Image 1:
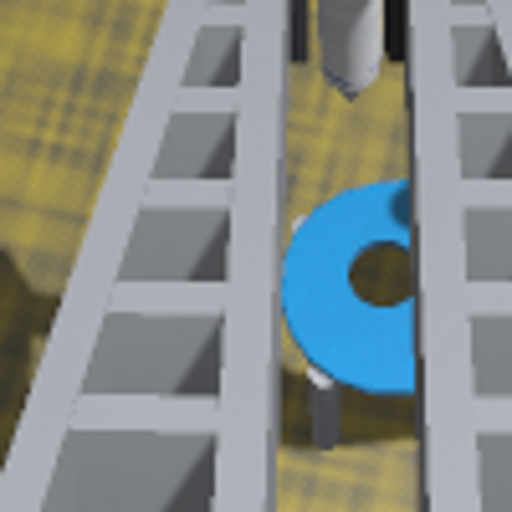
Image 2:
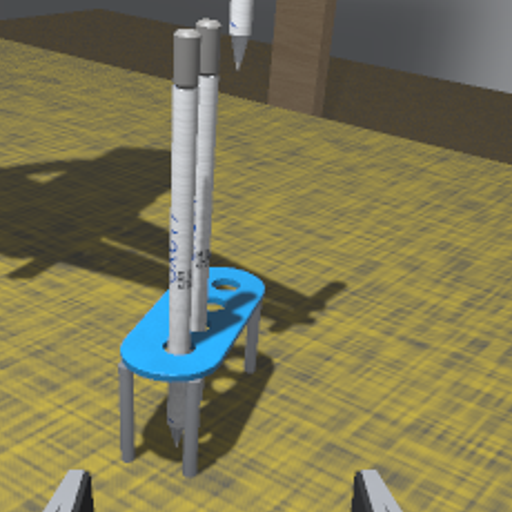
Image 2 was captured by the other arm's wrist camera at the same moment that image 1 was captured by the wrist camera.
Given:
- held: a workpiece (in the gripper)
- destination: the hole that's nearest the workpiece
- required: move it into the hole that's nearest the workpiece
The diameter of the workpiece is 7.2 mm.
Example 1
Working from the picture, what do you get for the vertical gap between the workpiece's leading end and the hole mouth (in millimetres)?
74.1 mm
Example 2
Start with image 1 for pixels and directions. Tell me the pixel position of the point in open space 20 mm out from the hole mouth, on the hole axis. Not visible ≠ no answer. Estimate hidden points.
(386, 229)
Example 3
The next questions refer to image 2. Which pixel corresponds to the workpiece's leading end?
(237, 70)
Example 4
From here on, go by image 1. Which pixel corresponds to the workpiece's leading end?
(350, 100)
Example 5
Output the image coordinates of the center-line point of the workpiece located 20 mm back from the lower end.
(349, 31)
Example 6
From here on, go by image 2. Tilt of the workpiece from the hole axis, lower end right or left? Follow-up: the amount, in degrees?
0 degrees
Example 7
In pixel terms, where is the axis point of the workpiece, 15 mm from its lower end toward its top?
(241, 19)
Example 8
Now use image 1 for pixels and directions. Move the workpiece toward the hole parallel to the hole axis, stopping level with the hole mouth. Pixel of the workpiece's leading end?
(350, 291)
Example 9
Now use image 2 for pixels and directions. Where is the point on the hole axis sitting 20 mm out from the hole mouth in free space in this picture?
(229, 234)
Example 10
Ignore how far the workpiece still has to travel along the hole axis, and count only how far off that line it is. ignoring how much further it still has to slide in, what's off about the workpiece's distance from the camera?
it's too far
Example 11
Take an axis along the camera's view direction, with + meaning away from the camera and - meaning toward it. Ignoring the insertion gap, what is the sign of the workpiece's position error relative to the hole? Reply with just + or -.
+
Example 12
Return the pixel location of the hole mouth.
(225, 284)
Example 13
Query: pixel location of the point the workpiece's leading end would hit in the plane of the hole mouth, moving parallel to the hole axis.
(224, 278)
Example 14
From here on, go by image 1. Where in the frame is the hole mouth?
(384, 273)
